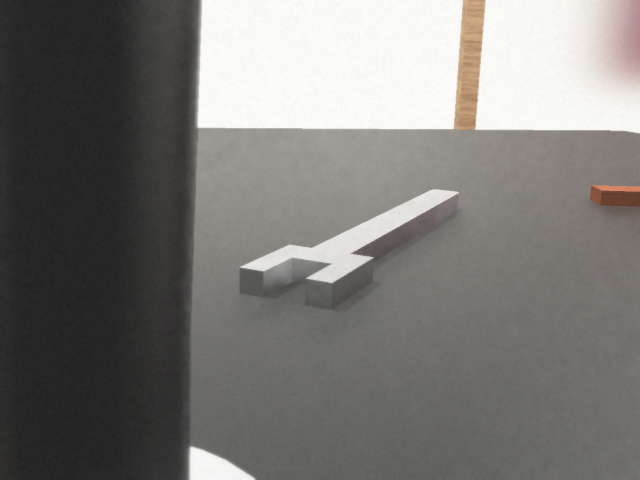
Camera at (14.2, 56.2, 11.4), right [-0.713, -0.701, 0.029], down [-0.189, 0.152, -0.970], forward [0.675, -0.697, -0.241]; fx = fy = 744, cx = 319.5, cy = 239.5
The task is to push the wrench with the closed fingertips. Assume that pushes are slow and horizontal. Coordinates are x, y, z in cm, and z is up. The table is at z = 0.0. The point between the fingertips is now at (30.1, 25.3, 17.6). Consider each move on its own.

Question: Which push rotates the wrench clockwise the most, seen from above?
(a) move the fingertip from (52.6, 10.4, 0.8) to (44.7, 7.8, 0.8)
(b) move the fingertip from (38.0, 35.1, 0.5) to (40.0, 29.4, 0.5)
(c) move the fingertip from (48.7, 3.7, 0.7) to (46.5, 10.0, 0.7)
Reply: (a)
